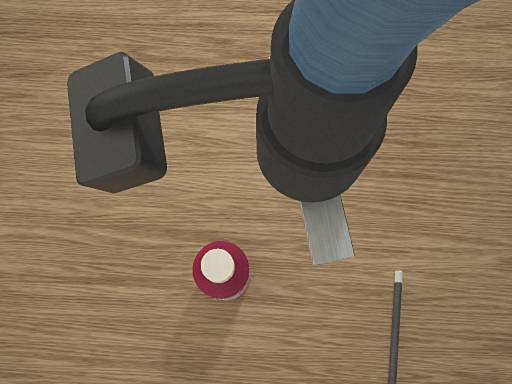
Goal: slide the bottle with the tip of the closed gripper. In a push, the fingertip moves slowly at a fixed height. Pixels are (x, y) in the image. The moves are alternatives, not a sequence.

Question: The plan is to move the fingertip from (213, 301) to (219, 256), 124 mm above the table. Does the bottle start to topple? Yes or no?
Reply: Yes

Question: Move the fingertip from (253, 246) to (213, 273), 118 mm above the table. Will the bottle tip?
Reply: Yes
